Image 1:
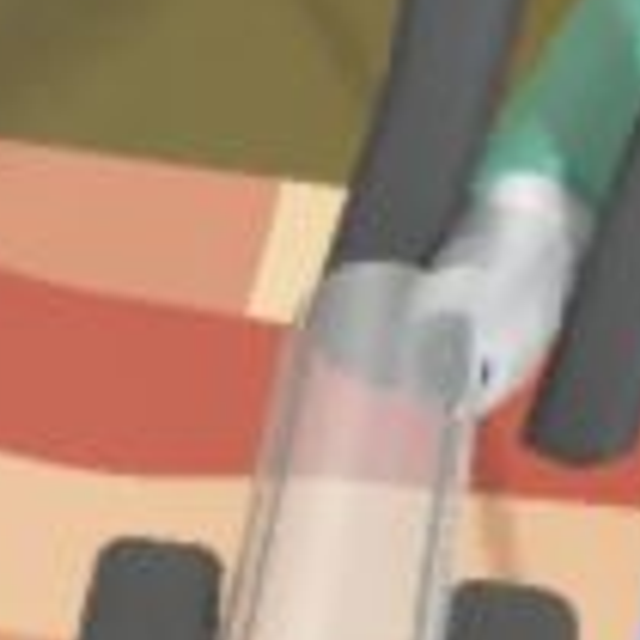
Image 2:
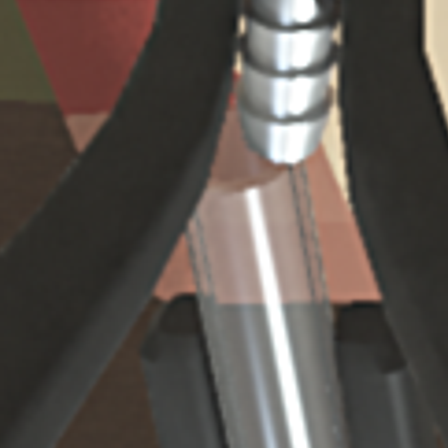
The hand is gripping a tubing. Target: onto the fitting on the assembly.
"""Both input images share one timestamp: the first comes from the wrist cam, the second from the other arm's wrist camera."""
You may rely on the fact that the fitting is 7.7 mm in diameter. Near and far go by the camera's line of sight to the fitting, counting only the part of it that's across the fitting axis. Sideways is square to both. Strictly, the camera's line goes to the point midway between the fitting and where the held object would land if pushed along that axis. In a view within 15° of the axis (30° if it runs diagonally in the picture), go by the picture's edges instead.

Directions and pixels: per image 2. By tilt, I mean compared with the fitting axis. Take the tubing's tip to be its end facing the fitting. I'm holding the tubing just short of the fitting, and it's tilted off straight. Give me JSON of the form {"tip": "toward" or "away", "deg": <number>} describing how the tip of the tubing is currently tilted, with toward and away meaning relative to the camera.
{"tip": "toward", "deg": 2}

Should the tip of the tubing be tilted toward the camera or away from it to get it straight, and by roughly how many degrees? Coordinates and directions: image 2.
Away from the camera, 2°

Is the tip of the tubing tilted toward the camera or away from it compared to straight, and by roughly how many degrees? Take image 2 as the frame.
Toward the camera, 2°

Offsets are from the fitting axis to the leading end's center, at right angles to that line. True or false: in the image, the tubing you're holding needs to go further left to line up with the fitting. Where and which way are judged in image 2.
False

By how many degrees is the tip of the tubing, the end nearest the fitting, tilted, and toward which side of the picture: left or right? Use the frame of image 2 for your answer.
11° to the left

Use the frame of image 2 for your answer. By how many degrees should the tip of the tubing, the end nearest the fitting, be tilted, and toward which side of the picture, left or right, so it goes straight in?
11° to the right
